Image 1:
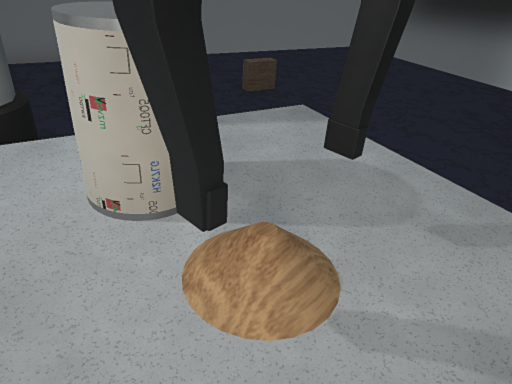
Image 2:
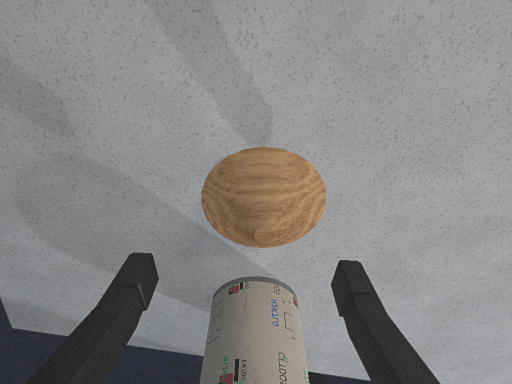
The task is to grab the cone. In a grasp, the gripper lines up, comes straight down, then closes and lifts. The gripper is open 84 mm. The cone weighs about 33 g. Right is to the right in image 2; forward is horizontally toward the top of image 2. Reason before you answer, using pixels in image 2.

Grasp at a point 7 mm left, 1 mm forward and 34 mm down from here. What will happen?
Open fingertips: (163, 218) and (308, 224)
Their height above the table: 19 mm
Way in: clear.
The fingers overlap it by 10 mm from their tips.
They meet a corner or a slope.
That's too steep for friction to hold.
Answer: It slips out of the fingers as they lift.
